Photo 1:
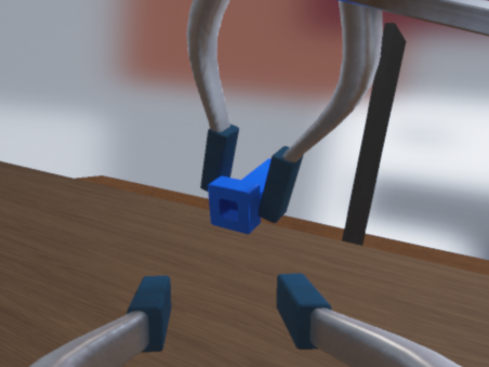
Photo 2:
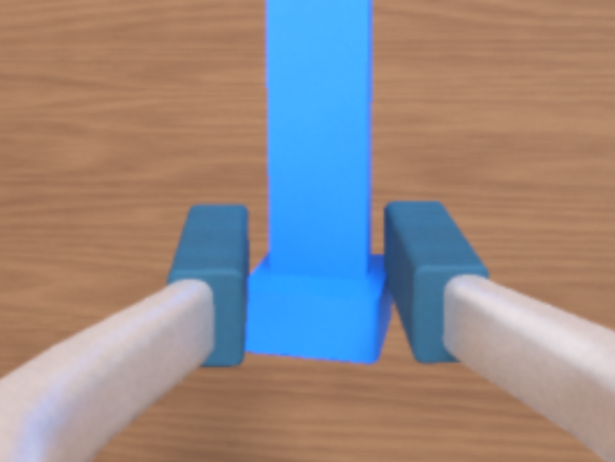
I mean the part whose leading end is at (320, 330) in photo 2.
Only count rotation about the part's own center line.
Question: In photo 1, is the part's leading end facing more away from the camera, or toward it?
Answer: toward

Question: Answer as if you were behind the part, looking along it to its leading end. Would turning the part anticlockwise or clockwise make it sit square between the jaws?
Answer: anticlockwise
